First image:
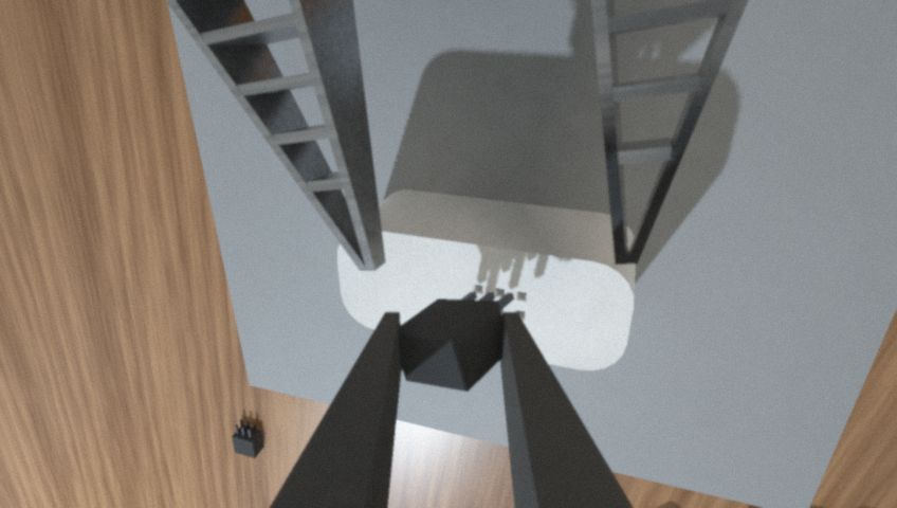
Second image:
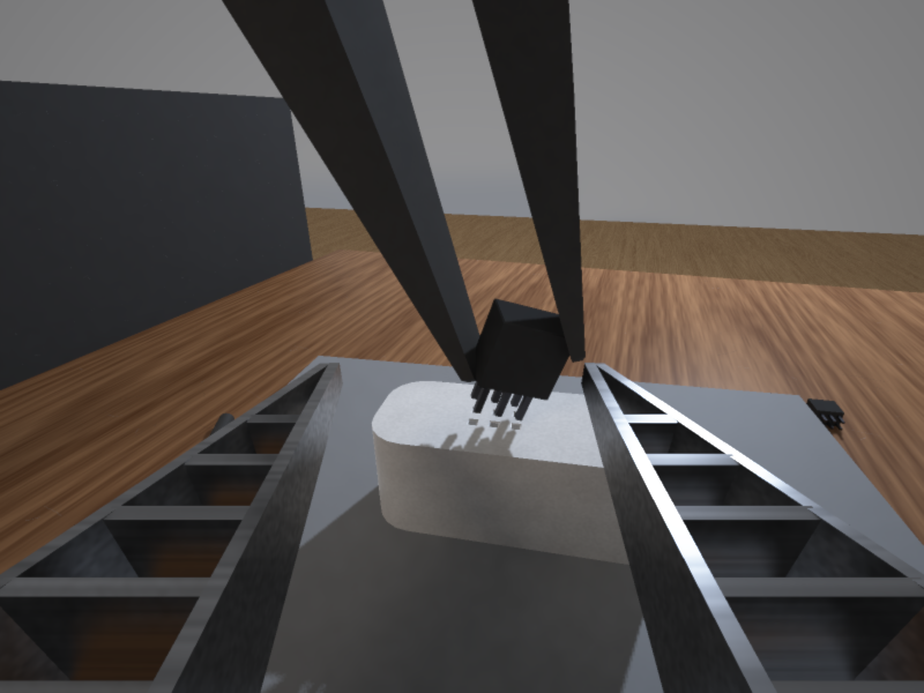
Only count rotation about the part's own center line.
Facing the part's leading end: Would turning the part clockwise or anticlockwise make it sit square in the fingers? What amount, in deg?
19° anticlockwise
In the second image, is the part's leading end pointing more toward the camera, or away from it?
away
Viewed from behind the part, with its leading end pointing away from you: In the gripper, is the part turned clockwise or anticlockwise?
anticlockwise
